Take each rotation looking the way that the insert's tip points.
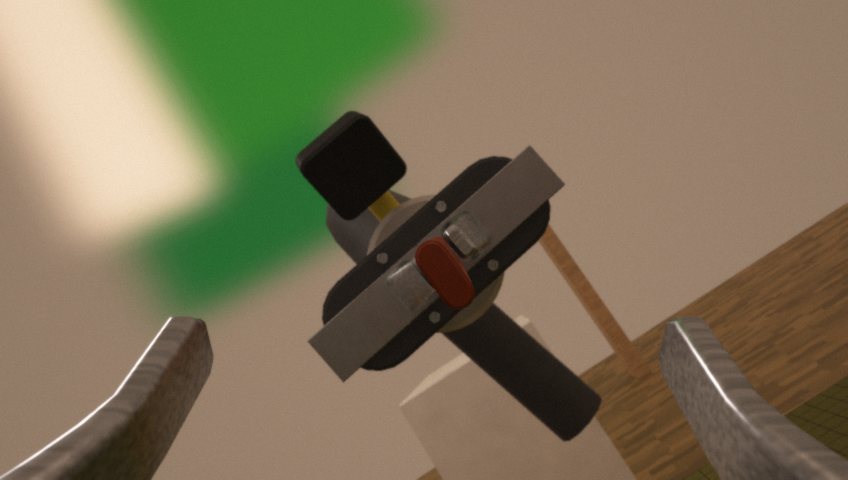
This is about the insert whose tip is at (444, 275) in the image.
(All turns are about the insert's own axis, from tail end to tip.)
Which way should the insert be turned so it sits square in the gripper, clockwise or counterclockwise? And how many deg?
Clockwise, 5 deg
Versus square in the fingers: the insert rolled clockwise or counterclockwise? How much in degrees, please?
Counterclockwise, 5 deg
